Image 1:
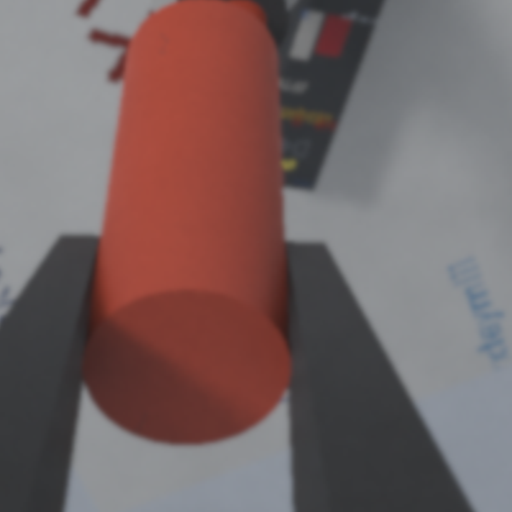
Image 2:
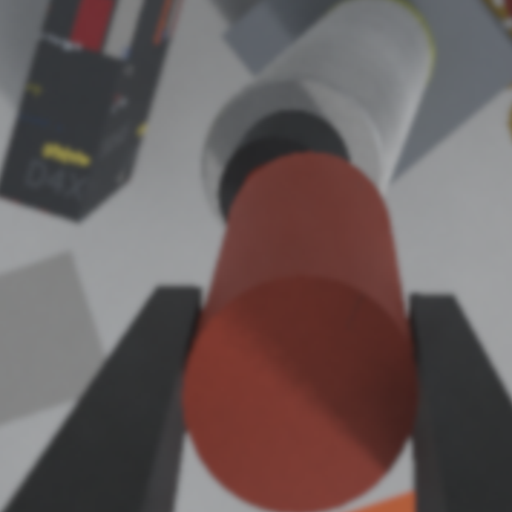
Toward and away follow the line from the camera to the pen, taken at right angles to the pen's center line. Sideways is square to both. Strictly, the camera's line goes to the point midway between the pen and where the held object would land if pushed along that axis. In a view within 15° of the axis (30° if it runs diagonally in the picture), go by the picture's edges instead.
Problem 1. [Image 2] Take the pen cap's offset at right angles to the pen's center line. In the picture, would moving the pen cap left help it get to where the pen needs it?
Yes

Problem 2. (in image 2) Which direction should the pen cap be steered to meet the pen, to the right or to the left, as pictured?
It should be steered to the left.

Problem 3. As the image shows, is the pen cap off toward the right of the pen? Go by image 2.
Yes

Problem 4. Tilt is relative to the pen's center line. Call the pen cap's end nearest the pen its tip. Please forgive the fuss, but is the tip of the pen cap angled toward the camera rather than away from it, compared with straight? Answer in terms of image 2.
No

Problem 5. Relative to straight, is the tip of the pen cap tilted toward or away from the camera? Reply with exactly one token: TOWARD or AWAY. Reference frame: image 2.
AWAY

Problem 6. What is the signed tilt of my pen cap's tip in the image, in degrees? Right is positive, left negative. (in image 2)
-6.1°
